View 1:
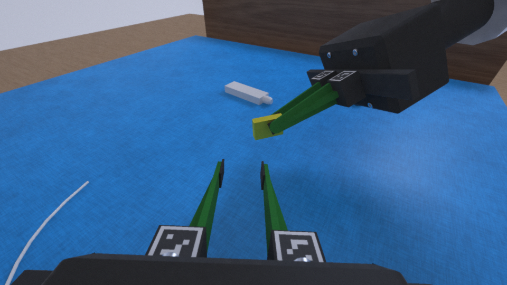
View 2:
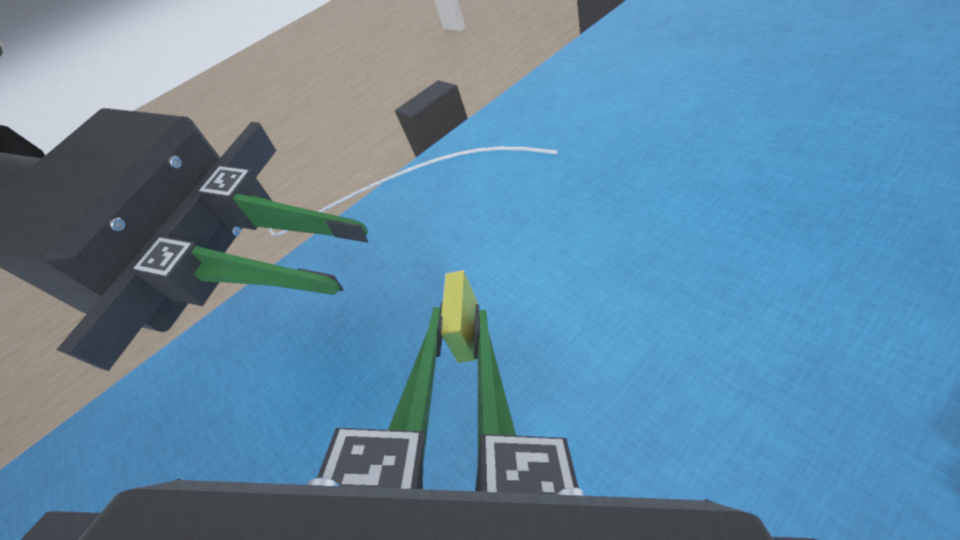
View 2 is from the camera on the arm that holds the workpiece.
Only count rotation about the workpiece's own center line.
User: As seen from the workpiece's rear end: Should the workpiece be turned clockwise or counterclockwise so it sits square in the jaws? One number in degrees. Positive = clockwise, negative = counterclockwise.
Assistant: 20

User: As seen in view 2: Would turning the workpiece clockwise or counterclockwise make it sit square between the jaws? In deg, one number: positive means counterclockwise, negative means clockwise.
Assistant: -20

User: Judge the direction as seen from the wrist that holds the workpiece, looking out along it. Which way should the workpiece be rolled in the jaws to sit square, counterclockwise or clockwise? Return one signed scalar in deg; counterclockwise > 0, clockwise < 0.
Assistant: -20
